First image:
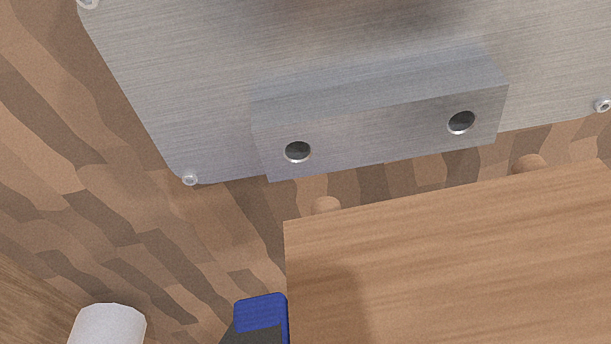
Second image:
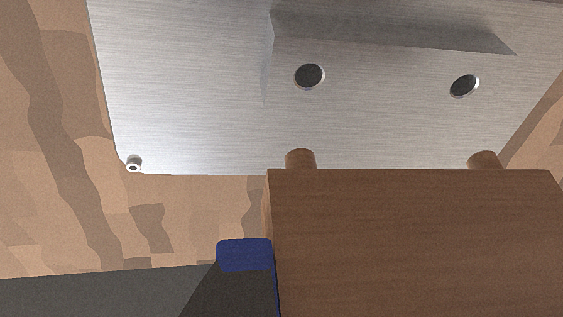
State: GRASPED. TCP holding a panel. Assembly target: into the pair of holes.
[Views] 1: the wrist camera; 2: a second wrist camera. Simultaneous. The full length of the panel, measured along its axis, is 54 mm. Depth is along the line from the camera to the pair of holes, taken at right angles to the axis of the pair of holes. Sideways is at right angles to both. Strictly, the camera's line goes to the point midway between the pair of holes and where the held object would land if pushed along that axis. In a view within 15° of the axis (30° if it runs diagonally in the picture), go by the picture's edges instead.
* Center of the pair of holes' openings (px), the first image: [379, 137]
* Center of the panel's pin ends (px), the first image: [423, 185]
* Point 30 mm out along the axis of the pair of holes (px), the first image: [406, 225]
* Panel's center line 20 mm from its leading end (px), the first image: [454, 254]
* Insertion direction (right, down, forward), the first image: [-0.09, -0.74, 0.67]
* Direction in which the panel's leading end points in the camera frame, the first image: [-0.09, -0.65, 0.75]
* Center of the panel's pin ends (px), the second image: [393, 156]
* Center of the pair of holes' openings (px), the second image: [390, 82]
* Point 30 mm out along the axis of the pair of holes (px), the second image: [434, 159]
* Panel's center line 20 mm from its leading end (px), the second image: [420, 231]
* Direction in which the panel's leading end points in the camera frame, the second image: [-0.10, -0.78, 0.61]
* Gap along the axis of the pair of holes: 23.6 mm
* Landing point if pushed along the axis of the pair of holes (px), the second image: [365, 98]
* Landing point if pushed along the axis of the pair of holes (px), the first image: [398, 118]
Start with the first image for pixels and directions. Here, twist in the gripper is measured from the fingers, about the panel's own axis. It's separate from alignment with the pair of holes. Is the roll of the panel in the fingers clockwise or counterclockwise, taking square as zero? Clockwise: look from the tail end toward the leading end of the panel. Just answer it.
Clockwise
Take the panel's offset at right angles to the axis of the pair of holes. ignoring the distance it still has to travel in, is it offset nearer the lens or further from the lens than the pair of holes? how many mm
nearer the lens, 4.4 mm
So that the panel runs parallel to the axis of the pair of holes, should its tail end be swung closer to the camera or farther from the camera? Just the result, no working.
Farther
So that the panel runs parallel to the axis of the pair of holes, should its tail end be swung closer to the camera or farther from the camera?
Farther
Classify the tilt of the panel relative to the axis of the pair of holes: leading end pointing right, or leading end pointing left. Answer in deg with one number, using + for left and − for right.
2
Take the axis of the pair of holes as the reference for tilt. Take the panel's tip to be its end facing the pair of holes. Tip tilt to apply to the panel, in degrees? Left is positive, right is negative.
-2°
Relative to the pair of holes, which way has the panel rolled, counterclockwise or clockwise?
Counterclockwise
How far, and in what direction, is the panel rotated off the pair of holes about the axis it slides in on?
2 degrees counterclockwise
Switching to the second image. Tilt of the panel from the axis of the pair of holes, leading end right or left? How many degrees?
5° right
